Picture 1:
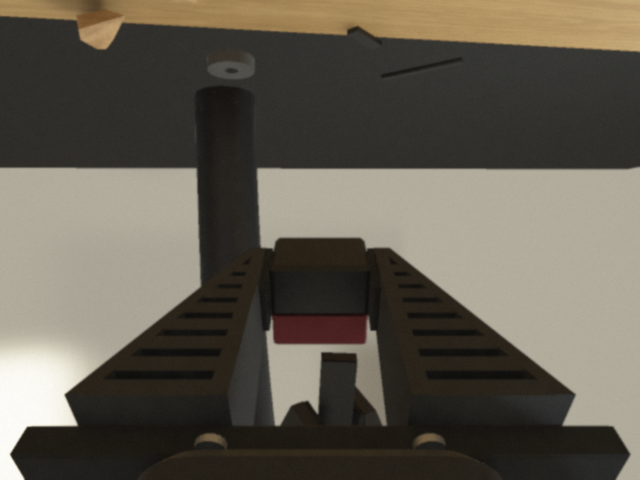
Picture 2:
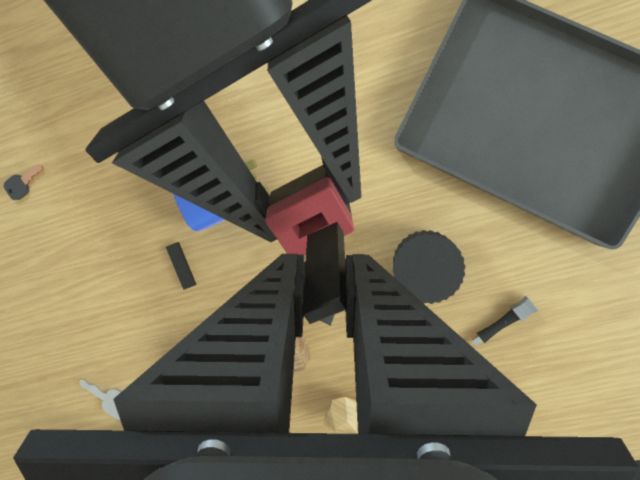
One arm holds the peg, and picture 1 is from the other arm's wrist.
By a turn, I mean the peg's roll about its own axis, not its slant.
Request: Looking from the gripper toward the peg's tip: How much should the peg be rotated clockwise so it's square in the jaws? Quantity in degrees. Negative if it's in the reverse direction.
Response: 29
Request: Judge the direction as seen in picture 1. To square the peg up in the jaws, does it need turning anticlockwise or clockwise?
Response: anticlockwise
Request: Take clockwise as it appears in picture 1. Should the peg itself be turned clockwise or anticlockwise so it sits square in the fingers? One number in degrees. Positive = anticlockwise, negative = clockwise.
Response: 29
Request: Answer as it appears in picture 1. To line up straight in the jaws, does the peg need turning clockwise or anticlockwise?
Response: anticlockwise
